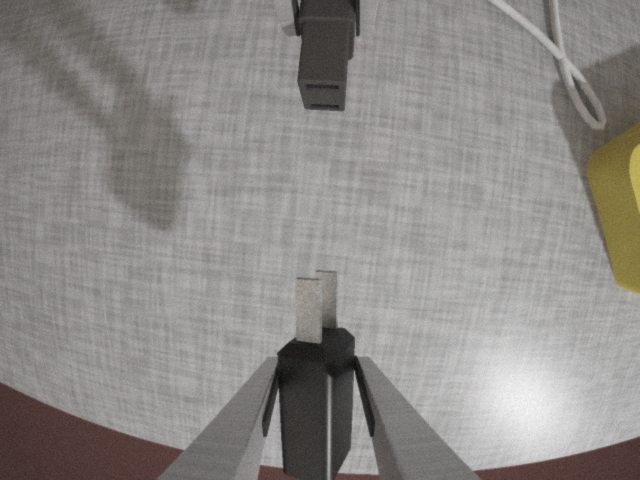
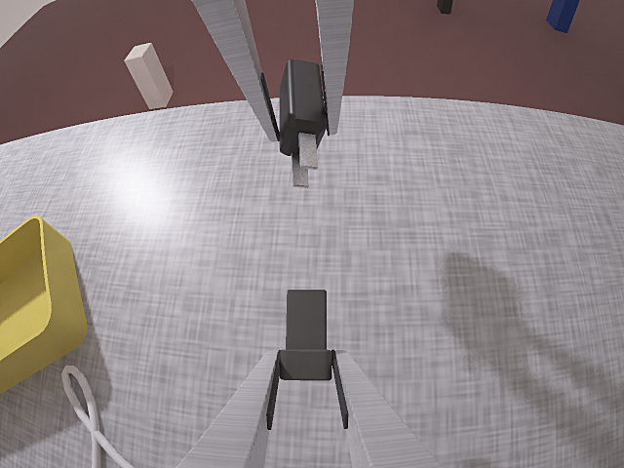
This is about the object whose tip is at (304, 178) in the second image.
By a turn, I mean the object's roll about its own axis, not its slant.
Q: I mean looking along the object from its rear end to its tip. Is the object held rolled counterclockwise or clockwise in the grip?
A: Counterclockwise
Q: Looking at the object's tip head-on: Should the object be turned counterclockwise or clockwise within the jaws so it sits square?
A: Counterclockwise
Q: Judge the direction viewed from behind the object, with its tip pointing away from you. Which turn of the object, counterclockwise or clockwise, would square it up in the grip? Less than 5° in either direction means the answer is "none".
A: Clockwise
